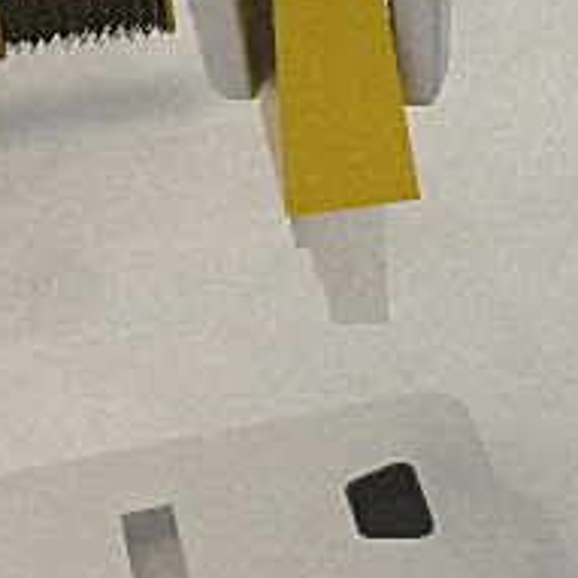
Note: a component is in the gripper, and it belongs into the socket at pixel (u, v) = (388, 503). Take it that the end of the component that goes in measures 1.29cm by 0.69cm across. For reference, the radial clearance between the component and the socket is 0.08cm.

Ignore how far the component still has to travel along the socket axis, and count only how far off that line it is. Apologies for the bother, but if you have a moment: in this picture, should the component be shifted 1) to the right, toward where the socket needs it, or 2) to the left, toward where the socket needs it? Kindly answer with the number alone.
1
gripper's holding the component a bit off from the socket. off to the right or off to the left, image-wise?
to the left
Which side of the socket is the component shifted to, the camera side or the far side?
The far side, 11 mm.
